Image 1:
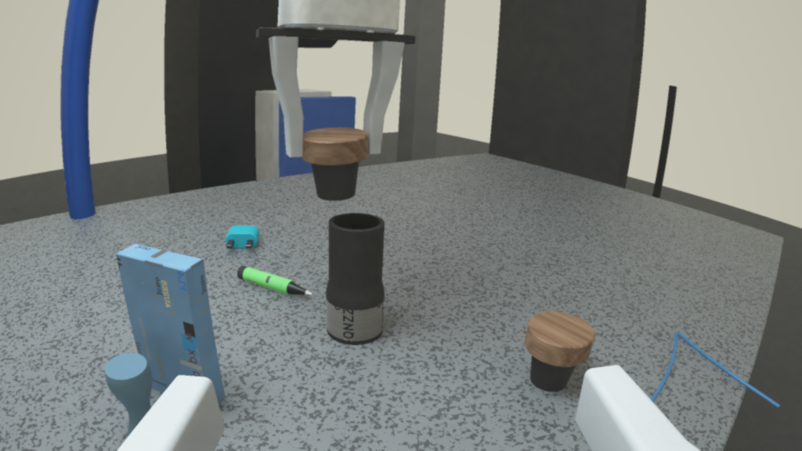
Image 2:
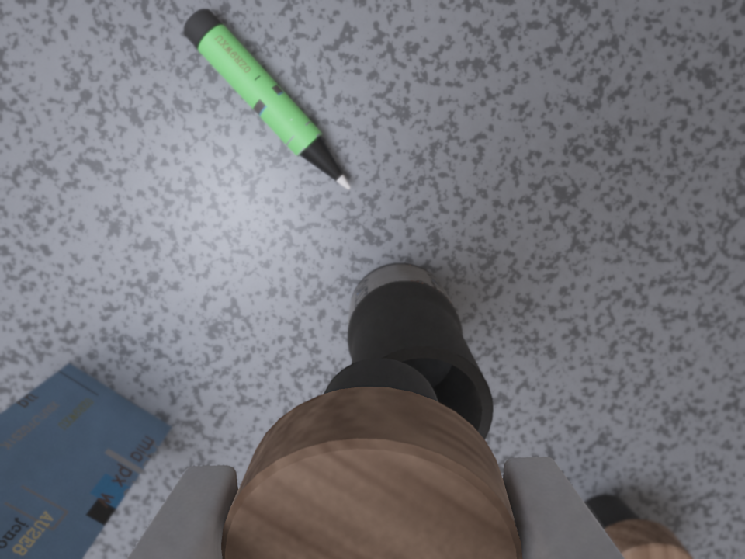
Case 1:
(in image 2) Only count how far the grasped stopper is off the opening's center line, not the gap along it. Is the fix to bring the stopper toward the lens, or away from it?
Away from the lens, 13.3 mm.
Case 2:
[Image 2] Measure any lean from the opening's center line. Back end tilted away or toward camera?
away
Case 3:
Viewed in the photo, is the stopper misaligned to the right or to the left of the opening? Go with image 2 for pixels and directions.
Left
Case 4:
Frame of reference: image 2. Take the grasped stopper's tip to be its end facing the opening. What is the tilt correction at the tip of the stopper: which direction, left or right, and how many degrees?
Left, 4°
